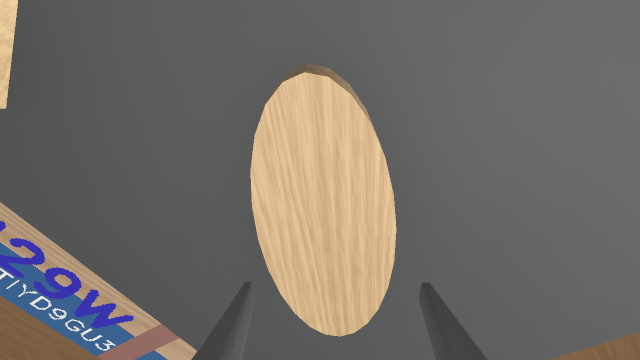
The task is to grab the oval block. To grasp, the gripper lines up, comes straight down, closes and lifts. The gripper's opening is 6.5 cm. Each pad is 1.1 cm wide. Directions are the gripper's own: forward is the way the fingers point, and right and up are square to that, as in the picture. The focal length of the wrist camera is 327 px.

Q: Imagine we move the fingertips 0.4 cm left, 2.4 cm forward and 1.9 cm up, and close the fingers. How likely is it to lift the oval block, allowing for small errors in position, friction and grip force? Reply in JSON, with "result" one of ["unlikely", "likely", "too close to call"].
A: {"result": "likely"}

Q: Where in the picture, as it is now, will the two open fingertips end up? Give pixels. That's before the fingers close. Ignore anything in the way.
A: (250, 214) and (403, 214)

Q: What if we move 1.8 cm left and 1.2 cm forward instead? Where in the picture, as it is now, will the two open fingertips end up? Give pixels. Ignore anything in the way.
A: (217, 267) and (369, 268)
